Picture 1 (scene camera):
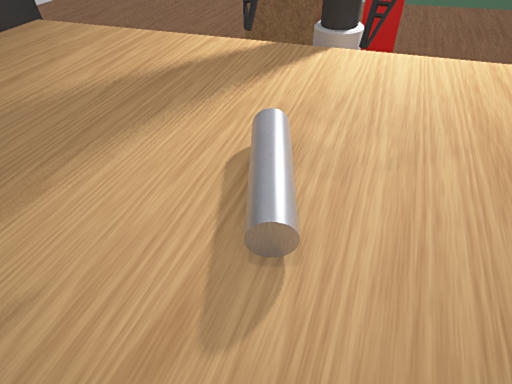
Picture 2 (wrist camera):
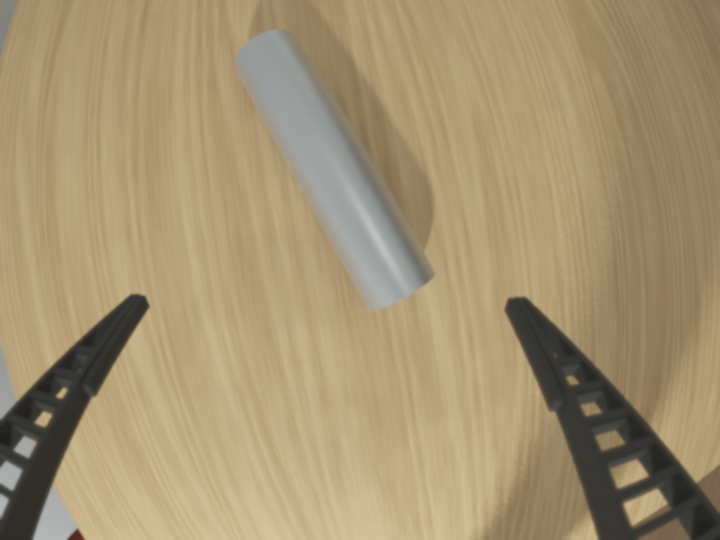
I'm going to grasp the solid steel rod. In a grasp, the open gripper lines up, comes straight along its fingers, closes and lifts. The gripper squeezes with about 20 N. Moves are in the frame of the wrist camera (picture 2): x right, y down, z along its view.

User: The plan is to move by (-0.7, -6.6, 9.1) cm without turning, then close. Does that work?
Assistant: No
